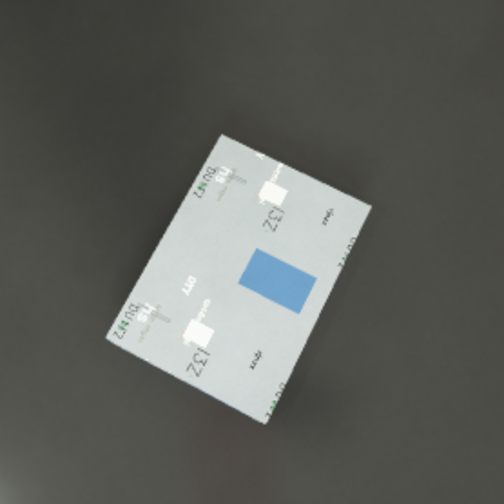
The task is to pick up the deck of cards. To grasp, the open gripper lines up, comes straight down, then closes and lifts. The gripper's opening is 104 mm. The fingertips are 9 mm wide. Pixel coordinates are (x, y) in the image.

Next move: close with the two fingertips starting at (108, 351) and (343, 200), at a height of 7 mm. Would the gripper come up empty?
No
